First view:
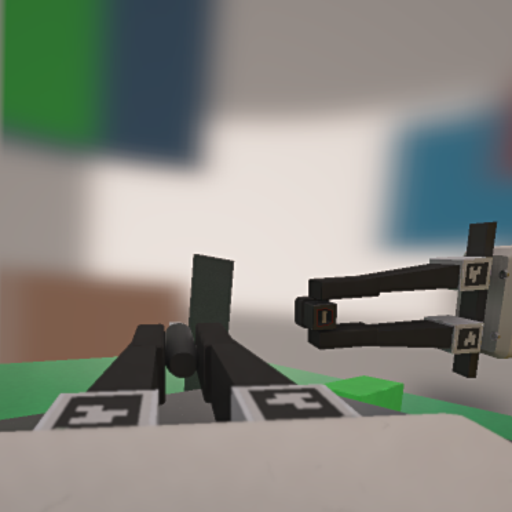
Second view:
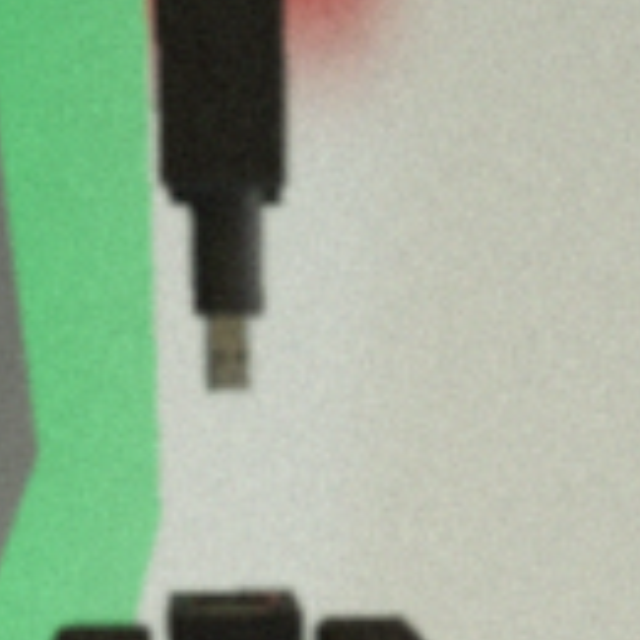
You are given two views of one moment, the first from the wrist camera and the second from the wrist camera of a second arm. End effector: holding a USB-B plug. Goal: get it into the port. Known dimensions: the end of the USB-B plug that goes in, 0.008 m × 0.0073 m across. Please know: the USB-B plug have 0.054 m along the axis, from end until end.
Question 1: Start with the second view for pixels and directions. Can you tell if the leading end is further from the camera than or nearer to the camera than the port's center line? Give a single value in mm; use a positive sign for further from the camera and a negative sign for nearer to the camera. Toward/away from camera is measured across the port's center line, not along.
81
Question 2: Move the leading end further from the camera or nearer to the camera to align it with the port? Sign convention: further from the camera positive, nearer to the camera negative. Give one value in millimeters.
-81
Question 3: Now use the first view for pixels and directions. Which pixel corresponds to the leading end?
(177, 330)
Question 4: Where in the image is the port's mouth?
(325, 317)
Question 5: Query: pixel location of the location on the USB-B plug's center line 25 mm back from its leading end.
(179, 343)
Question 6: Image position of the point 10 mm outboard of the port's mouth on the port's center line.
(333, 320)
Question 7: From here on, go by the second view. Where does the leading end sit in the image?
(230, 392)
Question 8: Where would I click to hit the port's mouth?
(233, 600)
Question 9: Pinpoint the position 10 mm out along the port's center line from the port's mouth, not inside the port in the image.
(230, 506)
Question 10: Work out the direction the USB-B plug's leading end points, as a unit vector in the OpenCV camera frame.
[0.02, 0.97, 0.24]
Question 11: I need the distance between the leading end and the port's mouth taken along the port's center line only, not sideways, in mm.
19
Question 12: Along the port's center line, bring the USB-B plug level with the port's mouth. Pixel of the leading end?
(233, 509)
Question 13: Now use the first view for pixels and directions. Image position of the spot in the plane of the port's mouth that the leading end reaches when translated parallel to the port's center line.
(176, 322)
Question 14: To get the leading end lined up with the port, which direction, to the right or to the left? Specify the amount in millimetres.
81 mm right
